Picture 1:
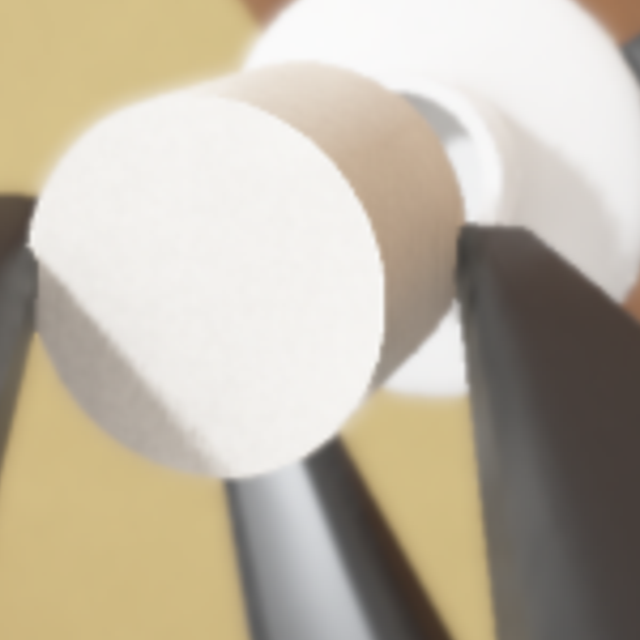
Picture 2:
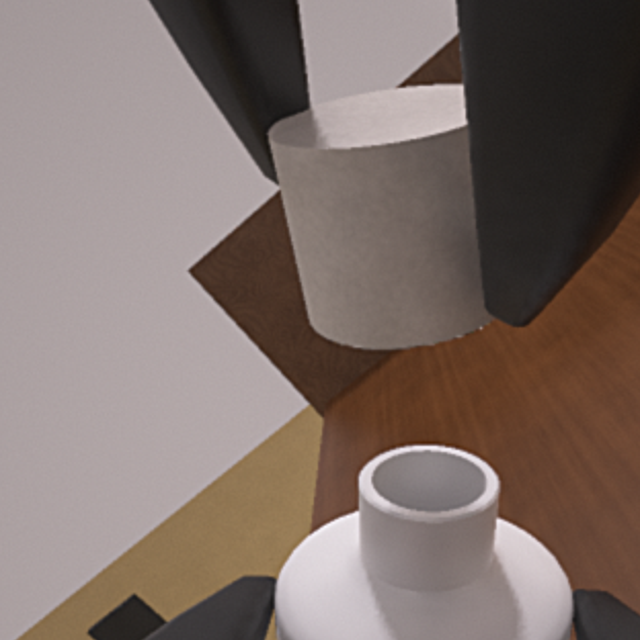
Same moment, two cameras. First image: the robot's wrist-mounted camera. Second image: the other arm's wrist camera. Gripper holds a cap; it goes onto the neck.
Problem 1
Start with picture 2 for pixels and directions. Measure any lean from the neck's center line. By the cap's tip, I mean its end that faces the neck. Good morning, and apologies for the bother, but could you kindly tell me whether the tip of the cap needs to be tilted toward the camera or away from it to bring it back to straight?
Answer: Toward

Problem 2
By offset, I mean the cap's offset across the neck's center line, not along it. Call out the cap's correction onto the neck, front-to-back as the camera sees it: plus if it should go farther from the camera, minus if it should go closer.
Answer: +1 mm

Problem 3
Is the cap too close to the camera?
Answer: Yes.

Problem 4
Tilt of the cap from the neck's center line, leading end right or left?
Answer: Right
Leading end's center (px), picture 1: (307, 223)
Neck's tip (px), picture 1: (394, 177)
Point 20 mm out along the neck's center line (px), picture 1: (345, 184)
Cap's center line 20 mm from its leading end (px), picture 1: (202, 284)
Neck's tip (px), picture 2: (429, 479)
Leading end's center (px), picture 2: (412, 301)
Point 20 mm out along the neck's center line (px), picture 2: (435, 337)
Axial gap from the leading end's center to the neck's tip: 25 mm
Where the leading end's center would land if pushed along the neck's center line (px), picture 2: (407, 483)
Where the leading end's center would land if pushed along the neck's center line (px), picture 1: (374, 208)

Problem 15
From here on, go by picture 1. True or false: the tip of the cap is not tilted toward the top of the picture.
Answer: False
